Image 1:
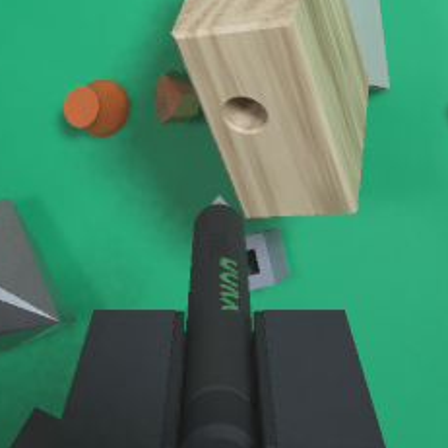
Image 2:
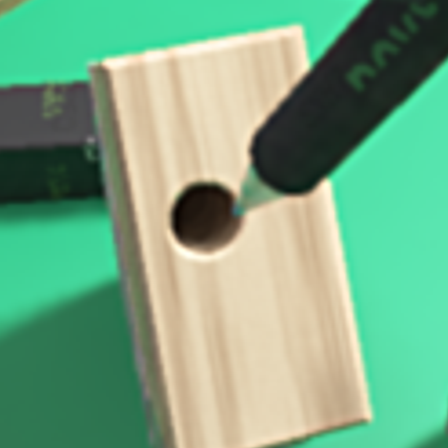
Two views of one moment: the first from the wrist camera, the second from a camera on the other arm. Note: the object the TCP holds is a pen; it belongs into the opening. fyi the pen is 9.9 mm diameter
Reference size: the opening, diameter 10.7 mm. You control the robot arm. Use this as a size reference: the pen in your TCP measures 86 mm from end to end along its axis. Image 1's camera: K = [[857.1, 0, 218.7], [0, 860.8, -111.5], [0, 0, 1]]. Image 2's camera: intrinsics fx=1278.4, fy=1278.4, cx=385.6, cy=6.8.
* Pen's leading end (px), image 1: (219, 198)
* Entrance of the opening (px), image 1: (244, 115)
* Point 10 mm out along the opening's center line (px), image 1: (236, 145)
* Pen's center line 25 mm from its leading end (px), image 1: (219, 247)
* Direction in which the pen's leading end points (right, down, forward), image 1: [0.00, 0.00, 1.00]
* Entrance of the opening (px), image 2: (205, 219)
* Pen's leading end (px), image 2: (236, 212)
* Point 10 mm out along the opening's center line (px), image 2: (214, 226)
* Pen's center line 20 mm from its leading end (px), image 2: (299, 145)
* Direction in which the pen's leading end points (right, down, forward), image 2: [-0.45, 0.50, 0.74]
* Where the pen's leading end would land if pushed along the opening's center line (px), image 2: (209, 193)
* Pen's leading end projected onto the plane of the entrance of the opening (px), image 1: (244, 103)
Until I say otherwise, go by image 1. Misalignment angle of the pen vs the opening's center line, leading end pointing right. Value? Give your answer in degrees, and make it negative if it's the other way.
-5
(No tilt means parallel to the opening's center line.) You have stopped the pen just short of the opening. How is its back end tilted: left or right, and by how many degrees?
Right, 5°
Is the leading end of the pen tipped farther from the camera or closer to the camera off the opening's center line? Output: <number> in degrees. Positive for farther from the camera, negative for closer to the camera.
31
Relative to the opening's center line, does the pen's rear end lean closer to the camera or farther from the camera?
Closer
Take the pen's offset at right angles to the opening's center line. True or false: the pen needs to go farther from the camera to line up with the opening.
True
